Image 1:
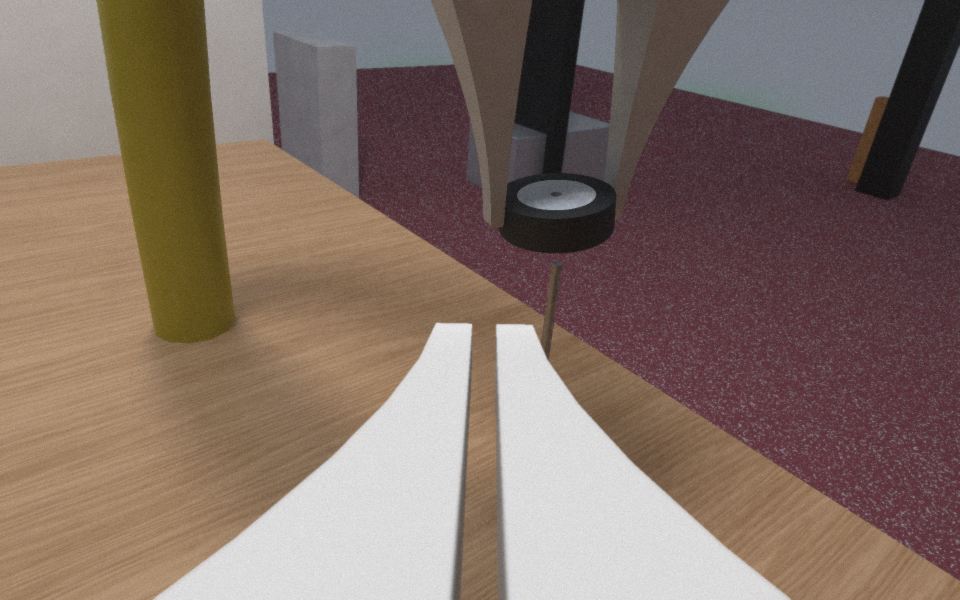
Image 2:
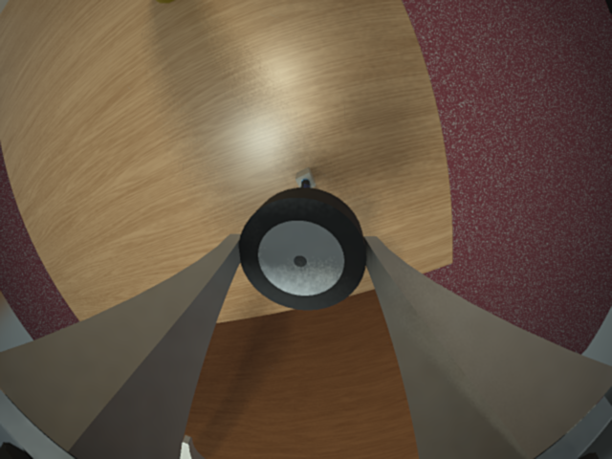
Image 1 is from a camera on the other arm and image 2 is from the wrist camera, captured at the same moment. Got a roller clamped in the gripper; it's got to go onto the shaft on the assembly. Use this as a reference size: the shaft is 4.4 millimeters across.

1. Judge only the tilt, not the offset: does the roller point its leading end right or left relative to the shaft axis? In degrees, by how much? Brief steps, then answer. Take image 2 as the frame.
Leading end at (305,242)
10 mm back along its center line: (302,255)
If it were straight, that would be at (305,255)
The difference has a component of 3.7 px left
At about 2.76 px/mm, that's 3.7 / 2.76 = 1.3 mm
Its tail end leans asin(1.3 / 10) = 7° that way, so its leading end points right
So: 7° right
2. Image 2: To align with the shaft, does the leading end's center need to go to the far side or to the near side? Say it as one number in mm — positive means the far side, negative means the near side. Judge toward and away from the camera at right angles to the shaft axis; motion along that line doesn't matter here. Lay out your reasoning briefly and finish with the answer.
Image 2: leading end at (305,242), shaft at (305,239)
Image 1: leading end at (555,227), shaft at (557,263)
Let g be the gap along the axis, d the offset away from image 2's camera, and s the offset to the right in image 2
s ≈ 0.0 mm
In image 2 it looks 1.5 mm out along the axis: 0.44 g + 0.9 d = 1.5
In image 1 it looks 13.9 mm out along the axis: 0.91 g - 0.36 d + 0.21 s = 13.9
Solving: g = 13.4 mm, d = -4.9 mm
So: 4.9
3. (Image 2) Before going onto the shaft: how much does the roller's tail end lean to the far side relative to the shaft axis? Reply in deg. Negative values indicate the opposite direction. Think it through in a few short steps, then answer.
If it were straight, the roller would be seen about 27° from end-on
It's seen about 28° from end-on
Its tail end leans 28 - 27 = 1° to the far side, so its leading end points to the near side
So: 1
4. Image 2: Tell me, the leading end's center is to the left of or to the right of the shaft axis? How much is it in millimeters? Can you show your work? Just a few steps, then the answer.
Leading end at (305,242), shaft at (305,239)
Gap along the axis ≈ 13.4 mm
Pushed straight on, it lands at (305,229)
Its miss has a component of 0.1 px left
Scale that way ≈ 2.21 px/mm
Offset = 0.1 / 2.21 = 0.0 mm
So: 0.0 mm
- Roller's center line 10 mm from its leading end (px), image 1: (556,204)
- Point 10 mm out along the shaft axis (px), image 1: (560,240)
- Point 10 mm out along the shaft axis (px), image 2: (305,249)
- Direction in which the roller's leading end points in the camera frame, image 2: [0.14, -0.39, 0.91]
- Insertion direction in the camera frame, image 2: [0.01, -0.39, 0.92]
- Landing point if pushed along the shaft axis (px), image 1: (551,258)
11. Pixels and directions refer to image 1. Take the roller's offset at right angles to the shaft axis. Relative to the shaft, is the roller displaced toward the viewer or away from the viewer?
Away from the viewer
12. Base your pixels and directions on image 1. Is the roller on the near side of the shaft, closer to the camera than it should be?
No
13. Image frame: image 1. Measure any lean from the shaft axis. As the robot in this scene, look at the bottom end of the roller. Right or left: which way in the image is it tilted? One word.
right
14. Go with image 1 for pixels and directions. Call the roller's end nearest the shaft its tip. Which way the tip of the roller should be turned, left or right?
It should be turned to the left.
